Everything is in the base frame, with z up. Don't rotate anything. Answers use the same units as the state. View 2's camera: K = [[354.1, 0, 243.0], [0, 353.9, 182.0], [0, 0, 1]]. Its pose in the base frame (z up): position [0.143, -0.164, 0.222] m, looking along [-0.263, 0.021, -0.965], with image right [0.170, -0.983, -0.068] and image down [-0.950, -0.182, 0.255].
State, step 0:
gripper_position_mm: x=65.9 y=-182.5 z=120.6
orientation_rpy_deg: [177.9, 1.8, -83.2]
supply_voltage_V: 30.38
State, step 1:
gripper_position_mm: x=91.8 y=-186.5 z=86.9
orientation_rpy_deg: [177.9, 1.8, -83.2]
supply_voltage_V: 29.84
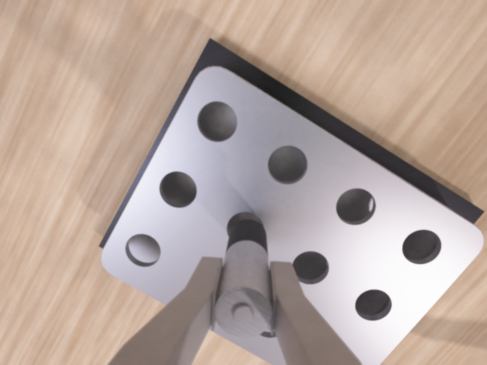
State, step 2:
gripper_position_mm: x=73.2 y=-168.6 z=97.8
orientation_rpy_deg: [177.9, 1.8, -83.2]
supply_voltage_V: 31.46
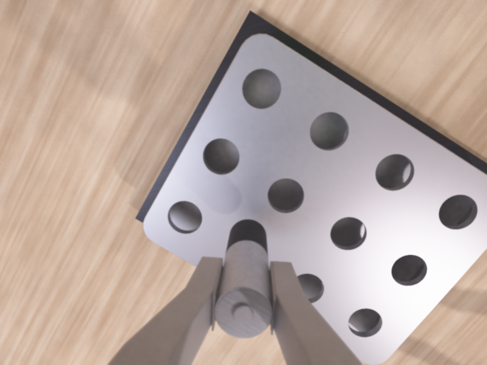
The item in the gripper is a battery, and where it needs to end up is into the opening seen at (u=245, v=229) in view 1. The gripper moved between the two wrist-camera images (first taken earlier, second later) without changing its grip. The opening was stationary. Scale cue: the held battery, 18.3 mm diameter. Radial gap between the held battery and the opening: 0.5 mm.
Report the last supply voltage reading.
31.46 V
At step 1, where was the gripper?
x=91.8 y=-186.5 z=86.9
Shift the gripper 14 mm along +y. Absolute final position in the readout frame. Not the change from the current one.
x=73.2 y=-154.6 z=97.8
